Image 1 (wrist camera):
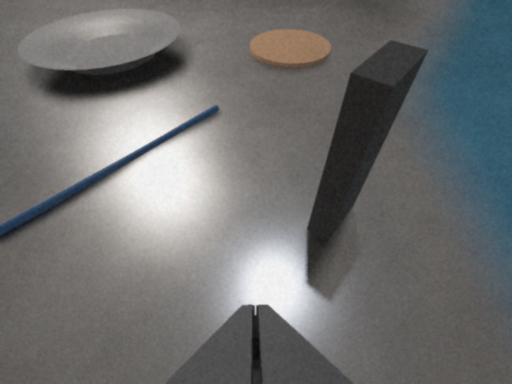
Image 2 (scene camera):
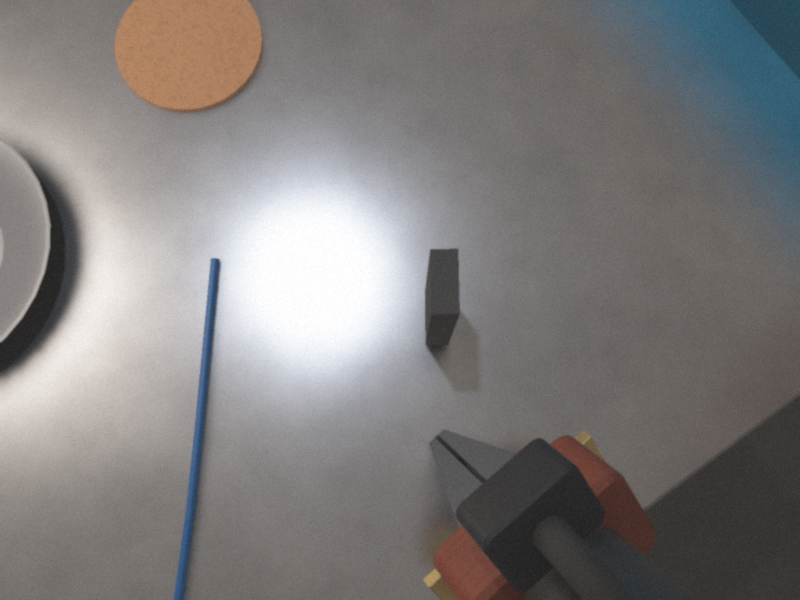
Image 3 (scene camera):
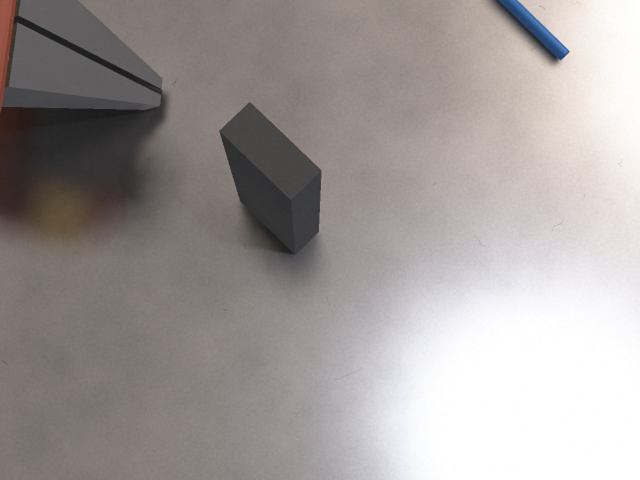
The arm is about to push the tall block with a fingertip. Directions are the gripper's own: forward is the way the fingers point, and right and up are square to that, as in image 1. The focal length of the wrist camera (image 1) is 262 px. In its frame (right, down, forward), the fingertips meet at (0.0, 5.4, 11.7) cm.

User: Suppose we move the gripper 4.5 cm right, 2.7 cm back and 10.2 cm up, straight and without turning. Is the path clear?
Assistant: No.
